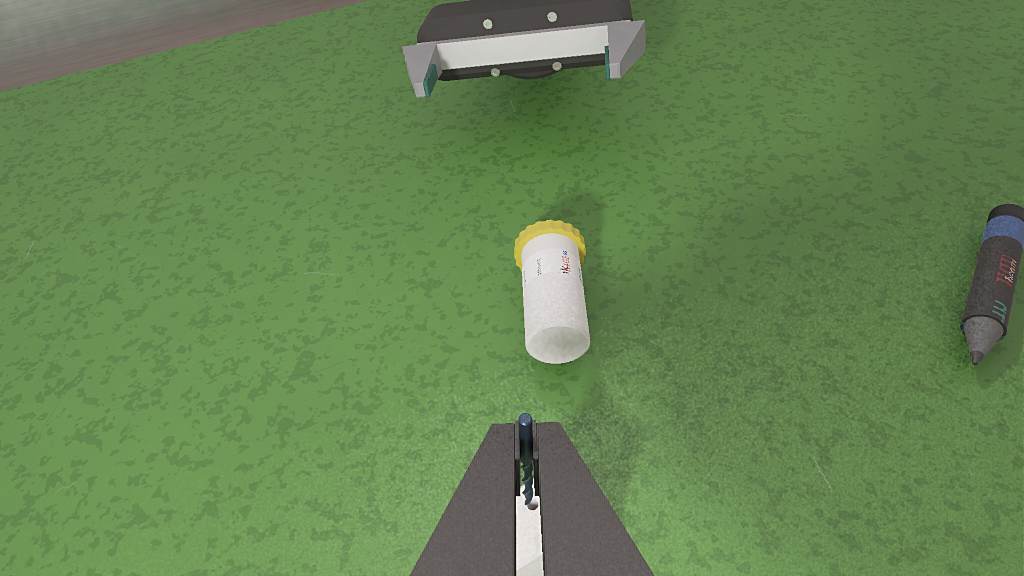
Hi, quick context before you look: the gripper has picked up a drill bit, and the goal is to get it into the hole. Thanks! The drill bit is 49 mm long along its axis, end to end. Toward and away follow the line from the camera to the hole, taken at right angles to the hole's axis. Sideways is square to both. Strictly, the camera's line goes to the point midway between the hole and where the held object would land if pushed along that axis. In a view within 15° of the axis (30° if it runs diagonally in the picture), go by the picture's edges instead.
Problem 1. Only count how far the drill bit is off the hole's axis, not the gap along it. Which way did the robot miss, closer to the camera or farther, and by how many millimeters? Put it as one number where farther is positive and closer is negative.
-2 mm
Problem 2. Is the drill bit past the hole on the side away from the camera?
No
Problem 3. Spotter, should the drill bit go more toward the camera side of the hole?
No
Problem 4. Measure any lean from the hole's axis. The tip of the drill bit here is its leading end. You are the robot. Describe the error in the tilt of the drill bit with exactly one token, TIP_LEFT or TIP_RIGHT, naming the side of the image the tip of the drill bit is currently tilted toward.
TIP_LEFT
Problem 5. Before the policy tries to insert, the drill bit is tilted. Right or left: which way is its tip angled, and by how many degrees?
Left, 10 degrees
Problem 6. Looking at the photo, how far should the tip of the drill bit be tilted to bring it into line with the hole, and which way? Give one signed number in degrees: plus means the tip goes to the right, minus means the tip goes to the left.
10°
